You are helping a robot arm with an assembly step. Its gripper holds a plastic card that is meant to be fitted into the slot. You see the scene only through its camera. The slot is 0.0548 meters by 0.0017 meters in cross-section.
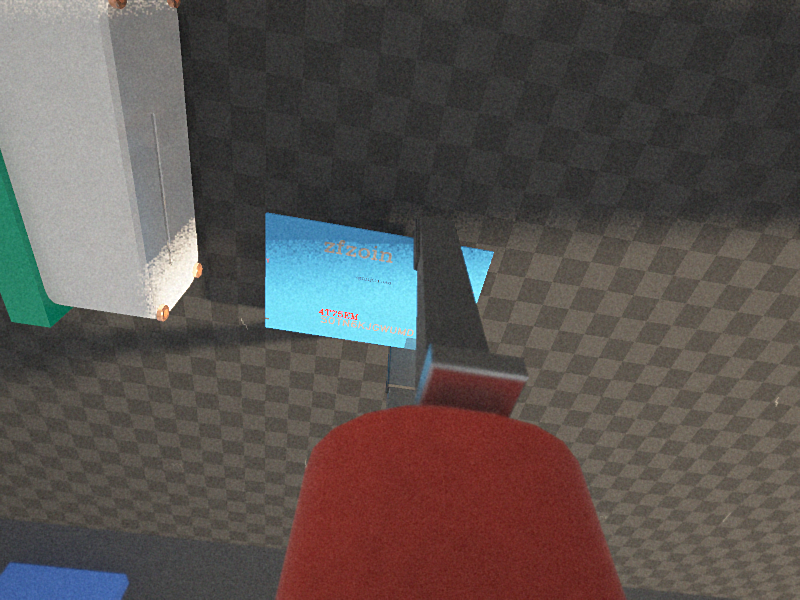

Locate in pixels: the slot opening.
(163, 196)
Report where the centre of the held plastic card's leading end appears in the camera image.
(265, 274)
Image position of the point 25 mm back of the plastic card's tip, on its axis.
(328, 284)
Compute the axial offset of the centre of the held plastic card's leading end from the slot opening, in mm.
34.3
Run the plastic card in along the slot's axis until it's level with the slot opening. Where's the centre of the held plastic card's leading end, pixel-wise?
(177, 260)
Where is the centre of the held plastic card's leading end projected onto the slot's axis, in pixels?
(262, 213)
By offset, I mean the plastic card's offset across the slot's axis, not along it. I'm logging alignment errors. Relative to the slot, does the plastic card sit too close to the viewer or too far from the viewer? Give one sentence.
It sits too far from the viewer.
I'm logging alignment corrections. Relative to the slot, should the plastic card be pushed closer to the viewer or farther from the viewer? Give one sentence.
It should be pushed closer to the viewer.
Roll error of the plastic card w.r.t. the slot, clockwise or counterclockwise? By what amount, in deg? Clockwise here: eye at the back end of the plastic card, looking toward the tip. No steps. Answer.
1° counterclockwise
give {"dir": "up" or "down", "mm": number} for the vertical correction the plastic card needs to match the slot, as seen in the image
{"dir": "up", "mm": 22.2}
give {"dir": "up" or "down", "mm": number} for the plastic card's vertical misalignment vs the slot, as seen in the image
{"dir": "down", "mm": 22.2}
